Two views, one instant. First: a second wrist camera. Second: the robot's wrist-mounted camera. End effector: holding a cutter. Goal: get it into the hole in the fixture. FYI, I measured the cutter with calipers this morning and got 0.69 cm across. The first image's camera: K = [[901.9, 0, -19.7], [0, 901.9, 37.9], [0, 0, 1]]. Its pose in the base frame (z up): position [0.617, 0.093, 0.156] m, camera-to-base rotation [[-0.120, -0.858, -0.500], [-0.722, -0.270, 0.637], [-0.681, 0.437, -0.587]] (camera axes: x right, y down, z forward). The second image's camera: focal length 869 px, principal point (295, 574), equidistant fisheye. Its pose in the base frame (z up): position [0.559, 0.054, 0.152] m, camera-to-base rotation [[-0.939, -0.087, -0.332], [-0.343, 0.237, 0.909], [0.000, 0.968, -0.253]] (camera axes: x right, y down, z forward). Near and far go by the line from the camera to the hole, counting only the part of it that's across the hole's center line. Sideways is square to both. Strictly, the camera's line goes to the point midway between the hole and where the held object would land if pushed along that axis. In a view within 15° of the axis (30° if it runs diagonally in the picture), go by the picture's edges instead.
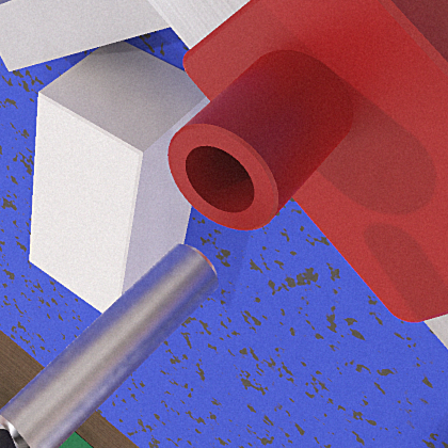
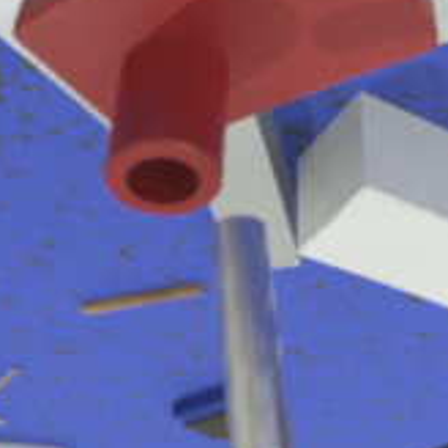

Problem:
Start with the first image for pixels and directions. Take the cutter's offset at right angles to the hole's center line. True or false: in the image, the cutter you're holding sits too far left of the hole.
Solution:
False
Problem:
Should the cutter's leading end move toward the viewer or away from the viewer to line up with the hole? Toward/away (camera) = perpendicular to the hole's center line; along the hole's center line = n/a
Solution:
Toward
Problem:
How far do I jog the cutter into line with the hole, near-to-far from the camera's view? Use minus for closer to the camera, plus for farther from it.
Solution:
-8 mm
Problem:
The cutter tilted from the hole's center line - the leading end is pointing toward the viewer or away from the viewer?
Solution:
Toward
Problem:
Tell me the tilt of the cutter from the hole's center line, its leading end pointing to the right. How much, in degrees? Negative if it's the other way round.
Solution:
2
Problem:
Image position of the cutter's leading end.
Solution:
(199, 263)
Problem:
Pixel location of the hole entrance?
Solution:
(218, 179)
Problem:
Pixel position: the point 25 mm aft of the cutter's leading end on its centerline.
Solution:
(49, 408)
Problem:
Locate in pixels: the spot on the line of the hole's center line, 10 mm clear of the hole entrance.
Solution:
(171, 227)
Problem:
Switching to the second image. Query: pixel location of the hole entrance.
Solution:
(162, 181)
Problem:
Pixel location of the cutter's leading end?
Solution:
(237, 224)
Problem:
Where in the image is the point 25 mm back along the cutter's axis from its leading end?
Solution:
(258, 422)
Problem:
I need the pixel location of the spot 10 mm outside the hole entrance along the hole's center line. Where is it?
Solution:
(156, 246)
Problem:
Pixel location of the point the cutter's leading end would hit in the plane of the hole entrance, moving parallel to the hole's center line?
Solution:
(239, 195)
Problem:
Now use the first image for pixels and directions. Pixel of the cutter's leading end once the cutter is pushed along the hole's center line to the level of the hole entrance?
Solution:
(219, 241)
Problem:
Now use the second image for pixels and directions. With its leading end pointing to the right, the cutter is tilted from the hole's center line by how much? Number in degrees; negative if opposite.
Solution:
-8
